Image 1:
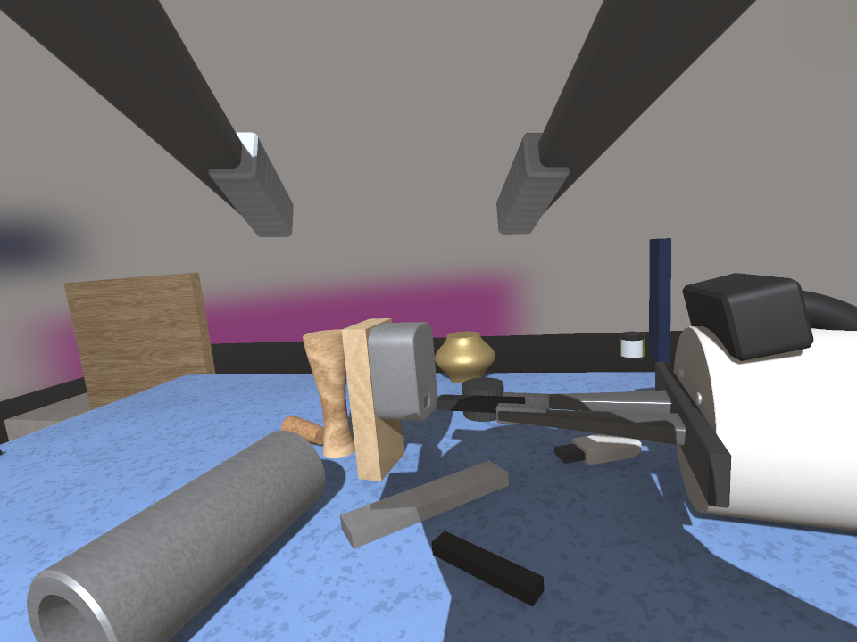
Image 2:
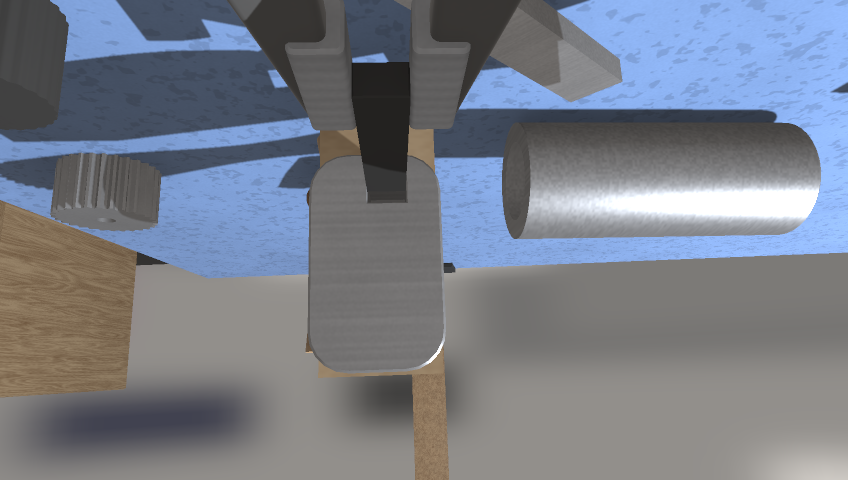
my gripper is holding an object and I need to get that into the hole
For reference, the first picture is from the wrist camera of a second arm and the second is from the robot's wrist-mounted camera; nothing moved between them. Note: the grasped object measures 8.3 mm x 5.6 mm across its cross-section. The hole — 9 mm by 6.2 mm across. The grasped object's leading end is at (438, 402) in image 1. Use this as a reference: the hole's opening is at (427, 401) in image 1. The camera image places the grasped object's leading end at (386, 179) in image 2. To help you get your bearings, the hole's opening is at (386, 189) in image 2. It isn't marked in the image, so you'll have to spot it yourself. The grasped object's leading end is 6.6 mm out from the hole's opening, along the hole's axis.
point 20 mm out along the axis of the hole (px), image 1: (463, 403)
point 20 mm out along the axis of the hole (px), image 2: (385, 156)
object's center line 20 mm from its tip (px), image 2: (384, 144)
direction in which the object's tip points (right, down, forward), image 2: [-0.05, 0.22, 0.97]
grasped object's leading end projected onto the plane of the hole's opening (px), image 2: (386, 189)
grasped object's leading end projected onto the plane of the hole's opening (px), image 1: (427, 401)
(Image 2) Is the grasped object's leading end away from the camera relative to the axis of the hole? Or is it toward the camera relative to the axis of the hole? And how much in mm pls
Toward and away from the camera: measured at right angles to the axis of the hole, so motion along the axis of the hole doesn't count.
0 mm
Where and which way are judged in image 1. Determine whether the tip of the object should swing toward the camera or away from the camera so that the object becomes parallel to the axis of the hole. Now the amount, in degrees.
0 deg
